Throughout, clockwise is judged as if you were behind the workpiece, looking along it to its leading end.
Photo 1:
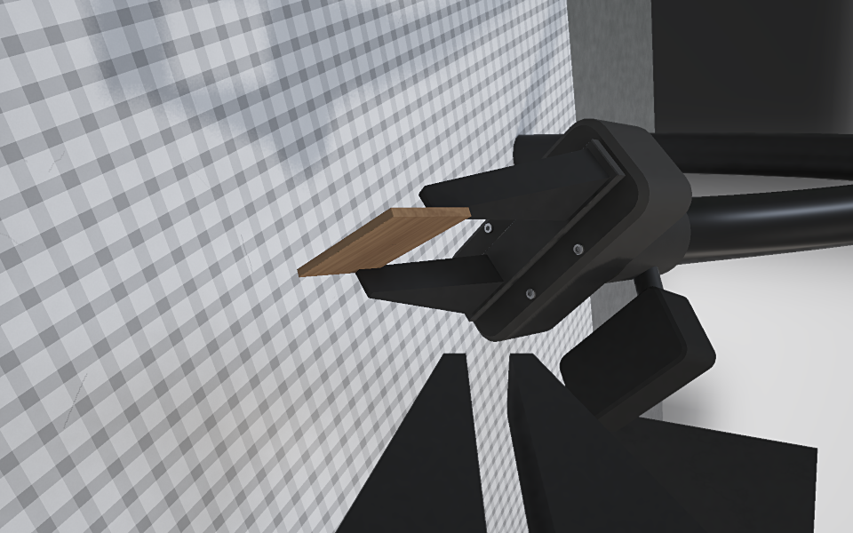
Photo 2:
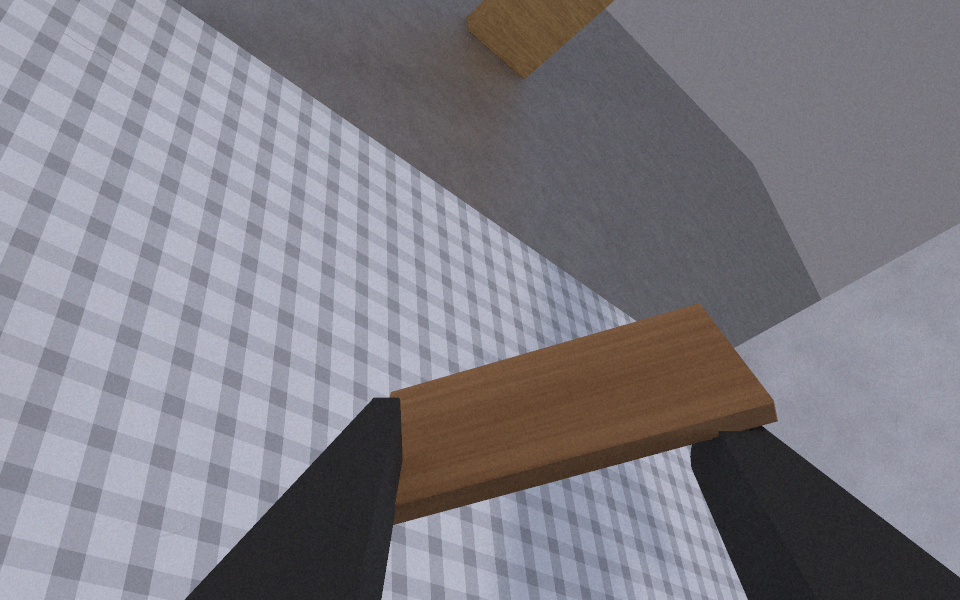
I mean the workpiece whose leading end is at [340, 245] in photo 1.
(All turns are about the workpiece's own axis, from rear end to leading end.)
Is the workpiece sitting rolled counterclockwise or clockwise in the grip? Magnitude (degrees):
counterclockwise, 17°
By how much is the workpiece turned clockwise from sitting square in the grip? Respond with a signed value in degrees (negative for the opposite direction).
-17
